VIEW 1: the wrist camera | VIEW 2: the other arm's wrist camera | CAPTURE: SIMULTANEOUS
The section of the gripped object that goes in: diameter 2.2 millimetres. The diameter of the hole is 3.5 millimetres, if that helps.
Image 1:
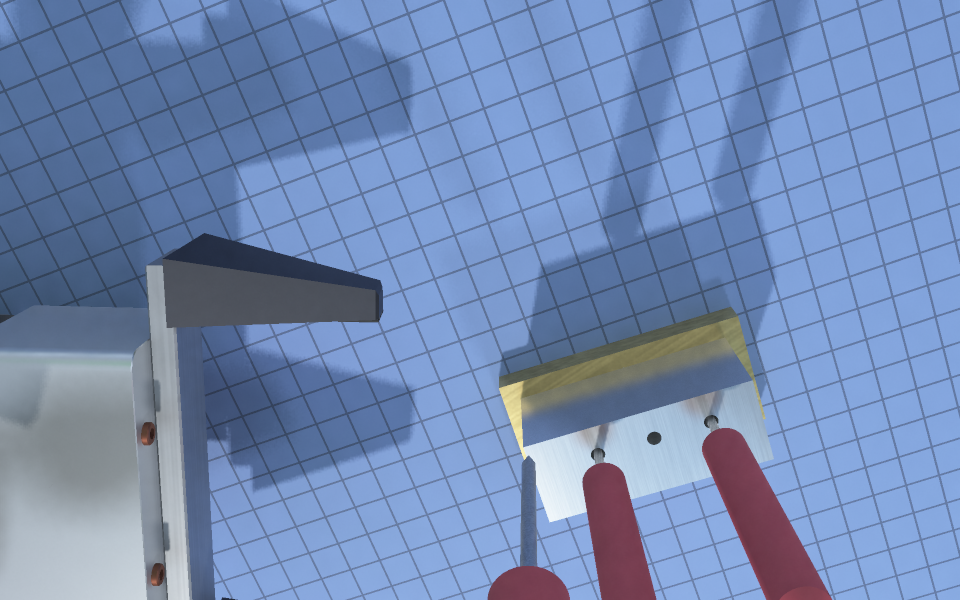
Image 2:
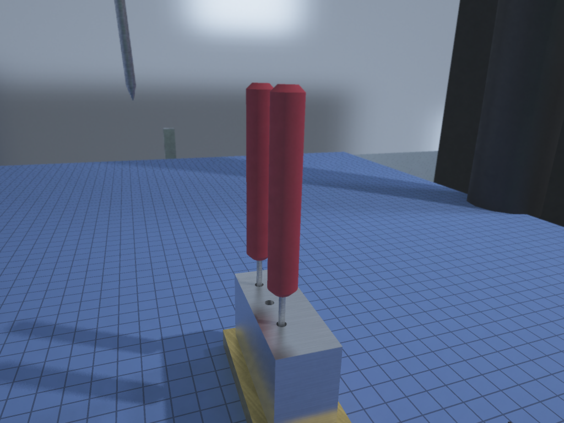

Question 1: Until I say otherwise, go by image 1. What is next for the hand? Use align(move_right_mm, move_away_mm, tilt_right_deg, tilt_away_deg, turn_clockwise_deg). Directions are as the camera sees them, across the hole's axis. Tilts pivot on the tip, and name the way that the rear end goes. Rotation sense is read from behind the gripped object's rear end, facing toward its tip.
align(24.0, 38.0, 1, 3, 0)
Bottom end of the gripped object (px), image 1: (528, 456)
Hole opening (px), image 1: (654, 438)
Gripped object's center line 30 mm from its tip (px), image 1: (528, 555)
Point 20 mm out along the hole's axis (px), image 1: (668, 478)
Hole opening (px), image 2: (269, 302)
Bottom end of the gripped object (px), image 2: (133, 100)
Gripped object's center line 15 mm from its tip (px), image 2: (123, 28)
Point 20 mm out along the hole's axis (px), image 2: (270, 251)
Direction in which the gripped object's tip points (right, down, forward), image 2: [0.01, 0.94, 0.34]
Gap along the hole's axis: 71.1 mm
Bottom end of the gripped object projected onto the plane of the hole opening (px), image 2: (155, 360)
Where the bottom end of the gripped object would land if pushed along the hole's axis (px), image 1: (519, 313)
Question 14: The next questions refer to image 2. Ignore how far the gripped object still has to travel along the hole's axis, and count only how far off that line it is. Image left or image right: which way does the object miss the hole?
Image left
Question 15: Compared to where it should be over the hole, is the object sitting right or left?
left
